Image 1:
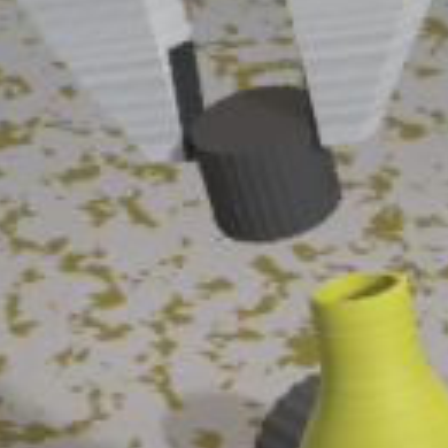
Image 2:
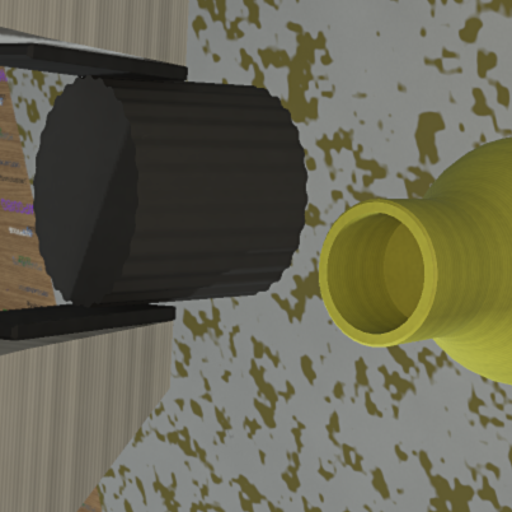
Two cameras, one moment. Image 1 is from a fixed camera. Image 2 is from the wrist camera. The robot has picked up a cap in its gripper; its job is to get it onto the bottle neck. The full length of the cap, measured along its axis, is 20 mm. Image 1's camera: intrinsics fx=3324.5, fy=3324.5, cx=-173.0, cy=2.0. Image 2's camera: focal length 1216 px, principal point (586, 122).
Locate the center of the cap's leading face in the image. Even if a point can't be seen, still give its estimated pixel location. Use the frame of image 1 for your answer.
(279, 207)
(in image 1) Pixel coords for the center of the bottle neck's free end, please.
(356, 286)
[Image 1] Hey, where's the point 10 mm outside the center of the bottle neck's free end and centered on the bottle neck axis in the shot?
(347, 238)
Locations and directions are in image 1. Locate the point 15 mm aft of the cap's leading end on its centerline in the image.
(259, 142)
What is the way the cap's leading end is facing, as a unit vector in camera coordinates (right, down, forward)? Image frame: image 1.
[0.30, 0.86, 0.41]
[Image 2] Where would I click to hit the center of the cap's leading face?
(247, 190)
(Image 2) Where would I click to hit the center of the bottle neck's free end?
(374, 273)
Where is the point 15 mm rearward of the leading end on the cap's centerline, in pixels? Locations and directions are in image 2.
(128, 190)
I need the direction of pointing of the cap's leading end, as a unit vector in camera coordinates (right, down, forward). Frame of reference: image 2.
[0.68, 0.03, 0.73]
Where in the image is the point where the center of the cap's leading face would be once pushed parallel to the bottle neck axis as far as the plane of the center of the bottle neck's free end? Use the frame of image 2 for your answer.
(346, 190)
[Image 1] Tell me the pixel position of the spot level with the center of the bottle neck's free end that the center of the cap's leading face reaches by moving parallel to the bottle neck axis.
(297, 299)
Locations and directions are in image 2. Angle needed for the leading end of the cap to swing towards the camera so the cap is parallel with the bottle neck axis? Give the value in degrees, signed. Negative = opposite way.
-15
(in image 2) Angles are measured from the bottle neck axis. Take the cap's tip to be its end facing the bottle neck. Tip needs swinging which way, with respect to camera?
Away from the camera.
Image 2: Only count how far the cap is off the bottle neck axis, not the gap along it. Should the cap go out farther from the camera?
No
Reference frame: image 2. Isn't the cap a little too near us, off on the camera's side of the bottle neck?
No
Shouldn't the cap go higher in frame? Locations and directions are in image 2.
No
